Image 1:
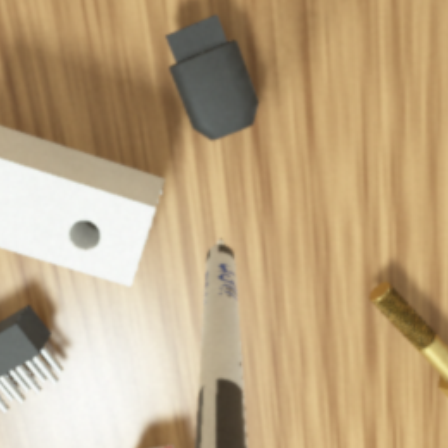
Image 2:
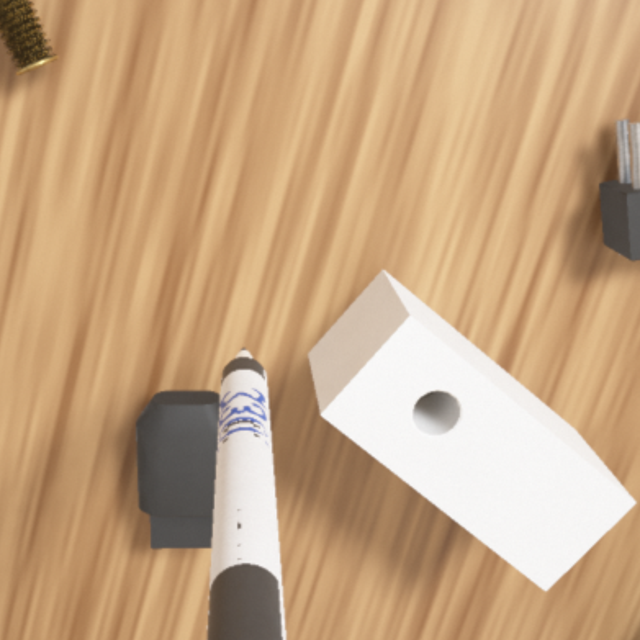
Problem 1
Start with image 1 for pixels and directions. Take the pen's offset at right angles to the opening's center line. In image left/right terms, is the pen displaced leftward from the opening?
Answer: No
